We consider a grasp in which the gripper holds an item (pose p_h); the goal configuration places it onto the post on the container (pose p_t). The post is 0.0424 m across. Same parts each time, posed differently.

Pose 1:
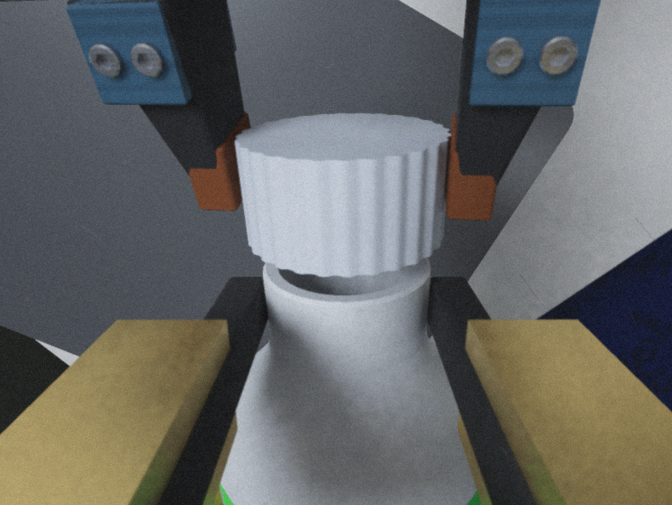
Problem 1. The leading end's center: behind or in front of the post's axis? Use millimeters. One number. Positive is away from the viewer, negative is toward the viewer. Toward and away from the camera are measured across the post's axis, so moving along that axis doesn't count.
0.0
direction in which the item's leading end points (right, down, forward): [0.02, 0.86, 0.51]

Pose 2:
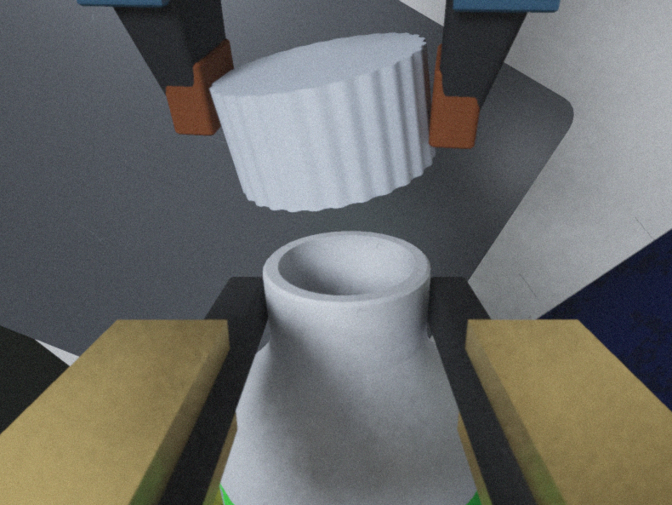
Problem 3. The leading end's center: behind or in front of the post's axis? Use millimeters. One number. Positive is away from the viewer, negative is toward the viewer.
7.6
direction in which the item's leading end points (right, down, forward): [0.18, 0.79, 0.59]

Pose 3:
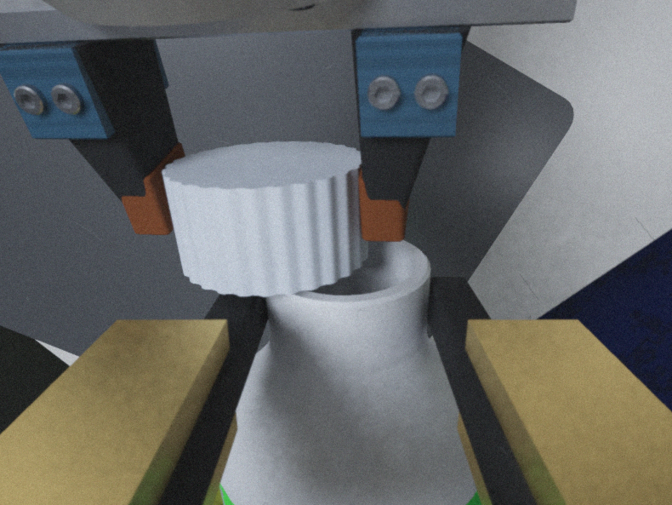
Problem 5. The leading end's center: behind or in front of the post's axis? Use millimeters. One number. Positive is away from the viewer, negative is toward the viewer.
4.9
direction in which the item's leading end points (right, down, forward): [0.04, 0.88, 0.48]

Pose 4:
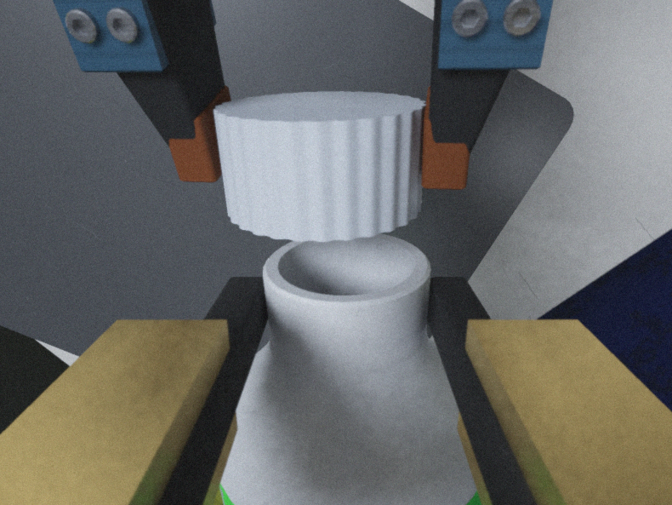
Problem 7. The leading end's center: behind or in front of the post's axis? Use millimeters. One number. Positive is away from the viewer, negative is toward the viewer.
4.9
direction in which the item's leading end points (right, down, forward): [0.02, 0.87, 0.49]

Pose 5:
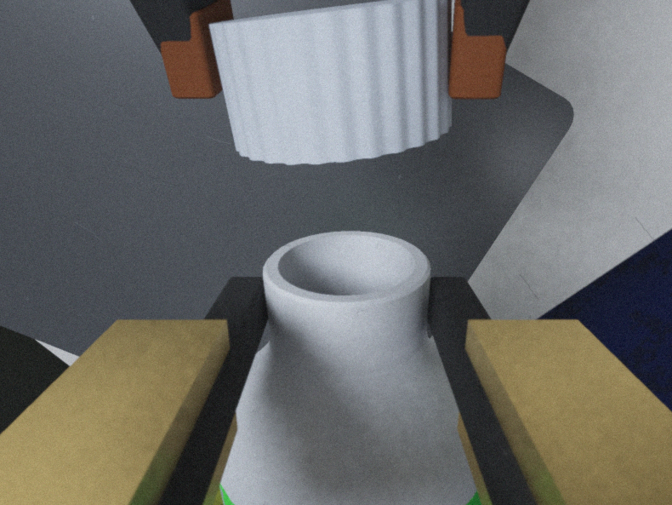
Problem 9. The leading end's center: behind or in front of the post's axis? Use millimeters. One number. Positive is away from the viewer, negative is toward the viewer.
0.0
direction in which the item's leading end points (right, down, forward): [0.10, 0.85, 0.52]

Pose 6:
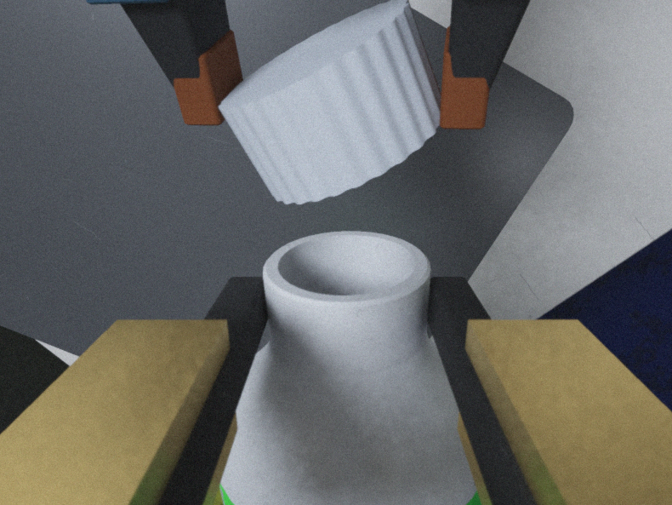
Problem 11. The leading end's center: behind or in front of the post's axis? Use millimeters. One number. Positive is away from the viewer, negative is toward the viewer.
12.2
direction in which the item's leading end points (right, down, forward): [0.43, 0.72, 0.55]

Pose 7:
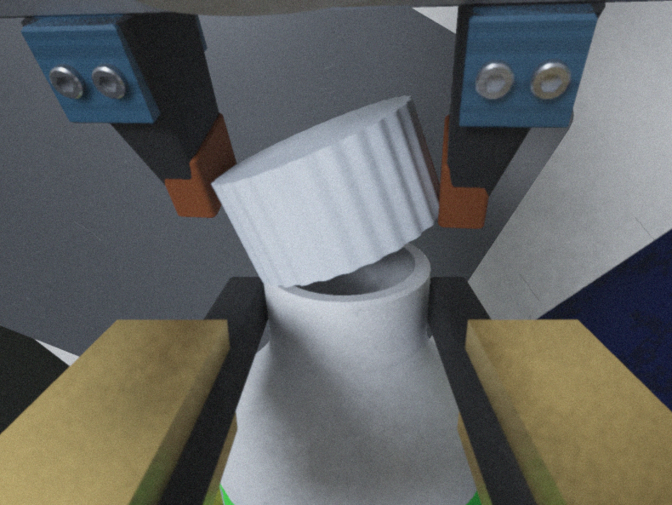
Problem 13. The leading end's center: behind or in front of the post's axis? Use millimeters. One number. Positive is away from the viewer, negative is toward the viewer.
-3.0
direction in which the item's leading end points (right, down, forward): [0.37, 0.83, 0.41]

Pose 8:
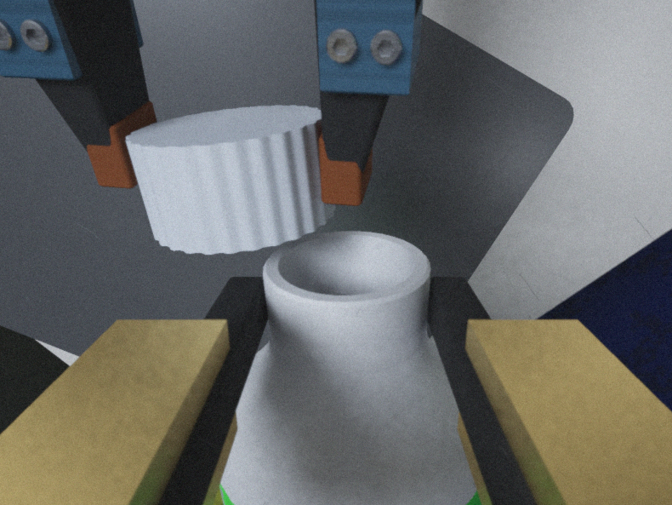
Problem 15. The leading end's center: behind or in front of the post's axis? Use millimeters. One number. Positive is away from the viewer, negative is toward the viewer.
14.0
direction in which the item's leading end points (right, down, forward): [0.08, 0.86, 0.50]
